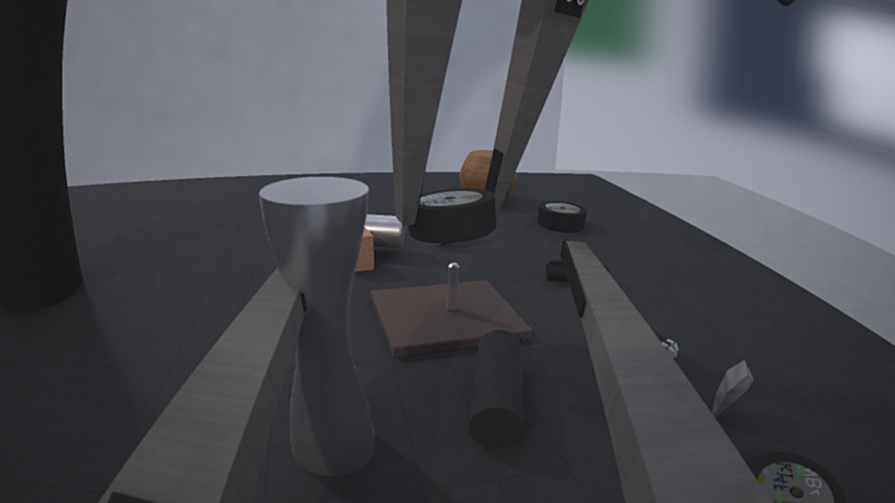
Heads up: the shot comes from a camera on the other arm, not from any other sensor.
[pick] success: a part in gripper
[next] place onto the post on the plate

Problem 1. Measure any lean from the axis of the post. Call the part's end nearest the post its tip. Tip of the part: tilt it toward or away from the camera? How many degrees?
Away, 3°
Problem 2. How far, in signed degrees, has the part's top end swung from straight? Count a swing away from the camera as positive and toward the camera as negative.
+3°
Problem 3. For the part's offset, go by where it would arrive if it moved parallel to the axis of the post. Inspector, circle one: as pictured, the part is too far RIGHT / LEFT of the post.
Left
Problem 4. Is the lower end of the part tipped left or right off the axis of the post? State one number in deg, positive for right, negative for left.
8
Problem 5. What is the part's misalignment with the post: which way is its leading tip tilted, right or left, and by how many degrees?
Right, 8 degrees
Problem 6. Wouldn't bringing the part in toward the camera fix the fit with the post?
No
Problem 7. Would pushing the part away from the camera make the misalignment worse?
No
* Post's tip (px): (454, 263)
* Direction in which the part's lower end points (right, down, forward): [0.08, 0.95, 0.30]
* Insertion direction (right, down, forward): [-0.05, 0.94, 0.35]
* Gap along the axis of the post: 20.9 mm
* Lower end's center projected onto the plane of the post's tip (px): (450, 269)
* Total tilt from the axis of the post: 8 degrees
